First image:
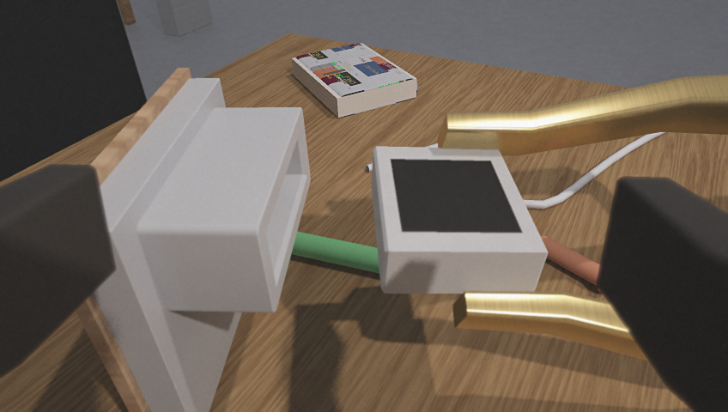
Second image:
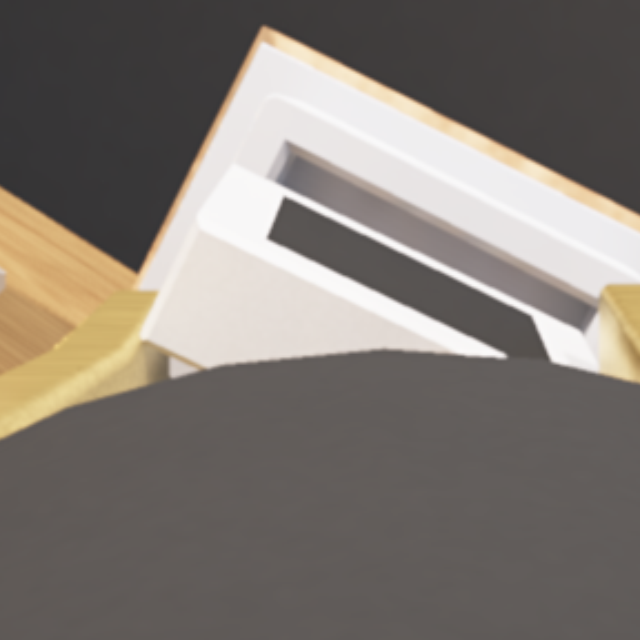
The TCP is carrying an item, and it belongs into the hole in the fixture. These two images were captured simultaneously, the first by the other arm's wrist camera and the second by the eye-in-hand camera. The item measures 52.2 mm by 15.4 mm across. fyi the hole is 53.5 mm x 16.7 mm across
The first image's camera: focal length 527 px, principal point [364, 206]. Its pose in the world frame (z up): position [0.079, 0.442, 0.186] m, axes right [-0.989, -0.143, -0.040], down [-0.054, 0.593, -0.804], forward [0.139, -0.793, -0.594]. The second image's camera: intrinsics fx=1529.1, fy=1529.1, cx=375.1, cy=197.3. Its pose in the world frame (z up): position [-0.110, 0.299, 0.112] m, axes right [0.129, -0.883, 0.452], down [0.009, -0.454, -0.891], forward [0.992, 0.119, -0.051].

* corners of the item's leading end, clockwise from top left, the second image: [237, 172], [570, 333], [525, 419], [194, 260]
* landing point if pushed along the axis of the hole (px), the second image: [392, 281]

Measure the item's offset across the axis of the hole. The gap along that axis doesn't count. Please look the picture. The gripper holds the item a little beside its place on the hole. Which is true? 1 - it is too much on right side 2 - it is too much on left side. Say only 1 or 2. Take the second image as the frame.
2

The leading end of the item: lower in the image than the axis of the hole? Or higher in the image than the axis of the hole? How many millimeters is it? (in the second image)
0 mm
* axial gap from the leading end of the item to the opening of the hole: 27 mm
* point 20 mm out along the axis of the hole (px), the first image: [354, 199]
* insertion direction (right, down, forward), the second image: [0.06, -0.03, 1.00]
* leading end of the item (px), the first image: [376, 212]
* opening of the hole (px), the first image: [290, 199]
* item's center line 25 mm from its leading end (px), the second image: [383, 343]

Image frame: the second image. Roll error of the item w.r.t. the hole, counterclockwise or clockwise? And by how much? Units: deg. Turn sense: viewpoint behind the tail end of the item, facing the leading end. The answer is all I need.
counterclockwise, 0.5°
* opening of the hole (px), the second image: [419, 278]
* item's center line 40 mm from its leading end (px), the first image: [506, 213]
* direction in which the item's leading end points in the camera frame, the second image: [0.00, -0.15, 0.99]

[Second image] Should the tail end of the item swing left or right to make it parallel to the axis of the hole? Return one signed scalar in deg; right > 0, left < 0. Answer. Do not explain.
-3.3

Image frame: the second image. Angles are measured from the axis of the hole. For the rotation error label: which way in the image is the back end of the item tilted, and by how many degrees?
Right, 3.3°
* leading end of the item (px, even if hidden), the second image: [382, 297]

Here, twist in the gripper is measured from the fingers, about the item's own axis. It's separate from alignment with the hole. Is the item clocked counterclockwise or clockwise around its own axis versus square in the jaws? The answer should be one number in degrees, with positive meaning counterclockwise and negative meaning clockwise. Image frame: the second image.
-27.1
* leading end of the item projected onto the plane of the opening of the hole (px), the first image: [289, 211]
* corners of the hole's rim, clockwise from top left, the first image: [301, 133], [306, 174], [276, 279], [267, 233]
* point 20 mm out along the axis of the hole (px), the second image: [414, 289]

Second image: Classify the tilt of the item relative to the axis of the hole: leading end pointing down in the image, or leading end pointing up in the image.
up

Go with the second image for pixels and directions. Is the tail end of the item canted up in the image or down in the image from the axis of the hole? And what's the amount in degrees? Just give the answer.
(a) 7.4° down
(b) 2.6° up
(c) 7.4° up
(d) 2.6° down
a
